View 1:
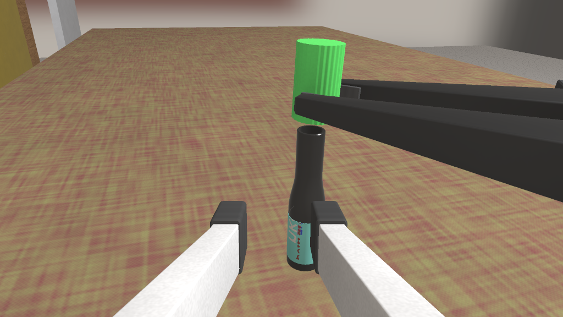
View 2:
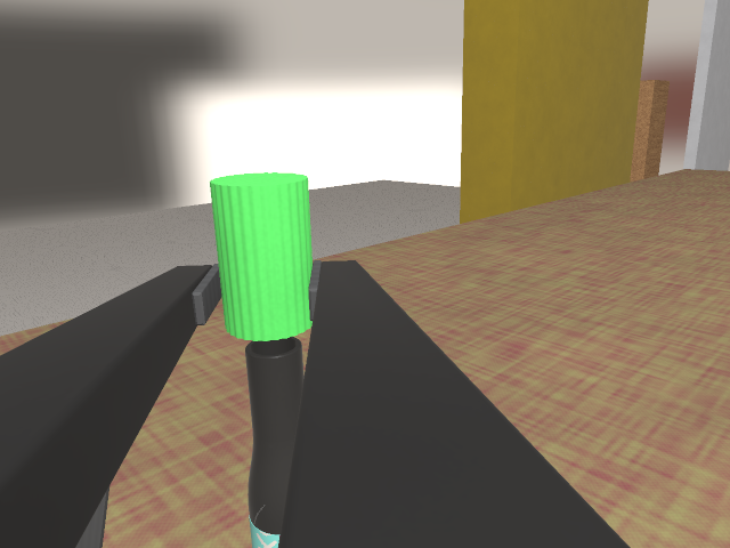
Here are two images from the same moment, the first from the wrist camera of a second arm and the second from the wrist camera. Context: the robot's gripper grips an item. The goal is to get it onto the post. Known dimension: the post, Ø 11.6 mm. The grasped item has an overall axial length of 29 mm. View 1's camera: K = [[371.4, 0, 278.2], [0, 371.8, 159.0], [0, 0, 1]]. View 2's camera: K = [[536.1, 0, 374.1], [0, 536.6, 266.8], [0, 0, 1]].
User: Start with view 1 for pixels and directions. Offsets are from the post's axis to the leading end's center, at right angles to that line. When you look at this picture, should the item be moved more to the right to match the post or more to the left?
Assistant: left
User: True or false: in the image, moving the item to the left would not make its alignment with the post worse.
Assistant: True
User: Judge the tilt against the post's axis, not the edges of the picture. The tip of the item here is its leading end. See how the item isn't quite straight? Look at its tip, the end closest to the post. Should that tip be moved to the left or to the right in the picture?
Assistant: Right
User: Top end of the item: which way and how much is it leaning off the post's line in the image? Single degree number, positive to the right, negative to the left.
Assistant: 2°
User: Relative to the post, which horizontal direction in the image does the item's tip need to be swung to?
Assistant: Right
